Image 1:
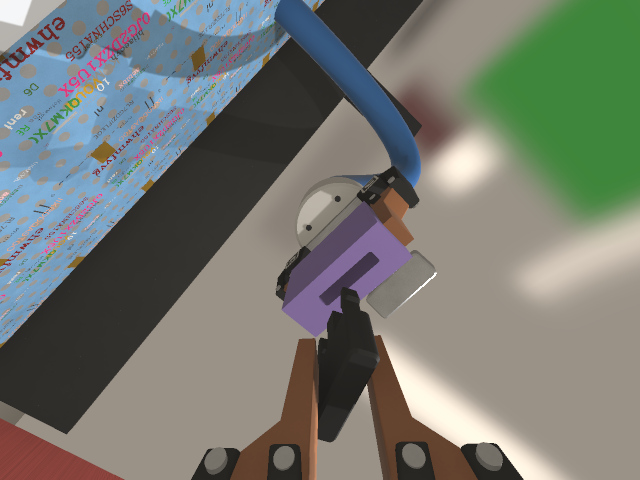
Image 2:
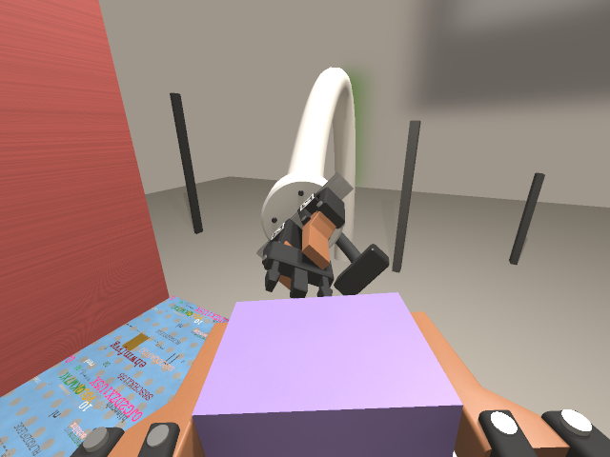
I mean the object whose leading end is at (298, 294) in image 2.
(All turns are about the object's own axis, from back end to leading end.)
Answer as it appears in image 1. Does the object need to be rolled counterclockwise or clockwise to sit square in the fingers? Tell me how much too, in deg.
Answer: 24° counterclockwise
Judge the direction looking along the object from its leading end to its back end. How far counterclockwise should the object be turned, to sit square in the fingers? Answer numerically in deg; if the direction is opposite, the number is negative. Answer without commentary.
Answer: -24
